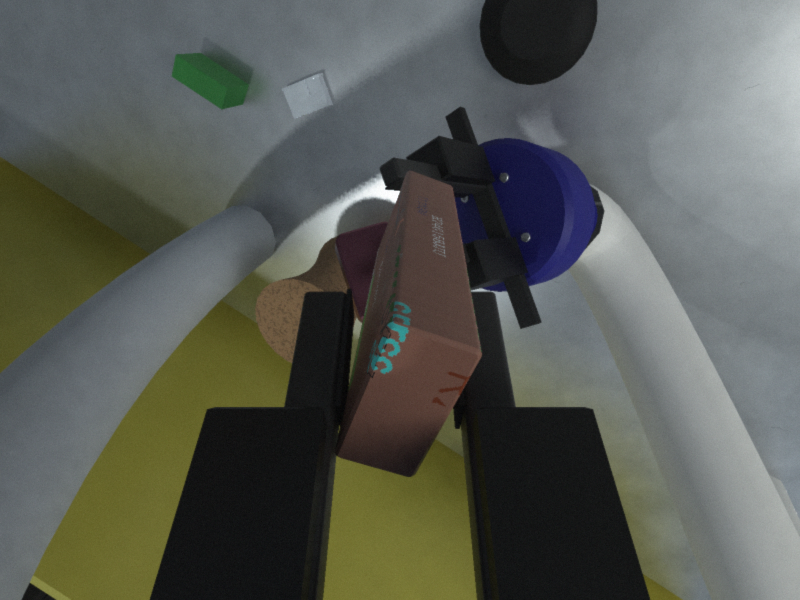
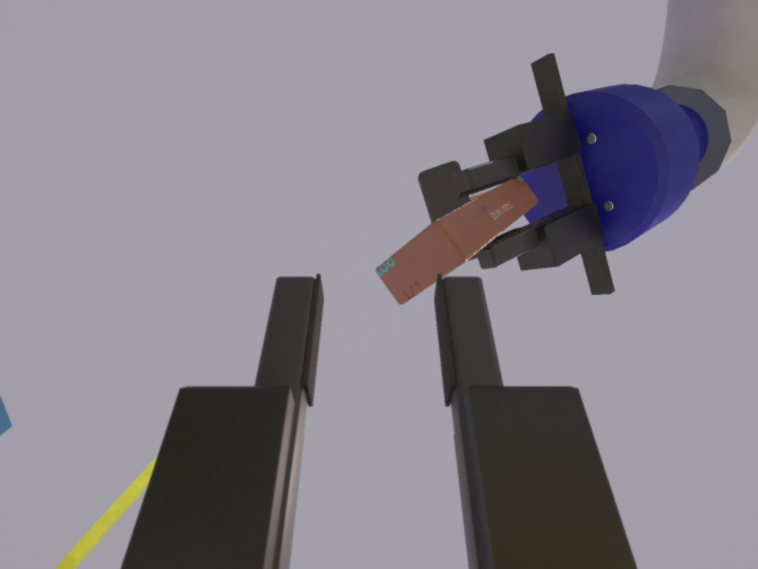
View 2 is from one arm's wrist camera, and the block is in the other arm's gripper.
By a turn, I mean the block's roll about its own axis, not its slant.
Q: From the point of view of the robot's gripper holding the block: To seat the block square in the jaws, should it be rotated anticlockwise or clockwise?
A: anticlockwise
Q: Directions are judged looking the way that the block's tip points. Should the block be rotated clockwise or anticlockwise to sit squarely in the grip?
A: anticlockwise
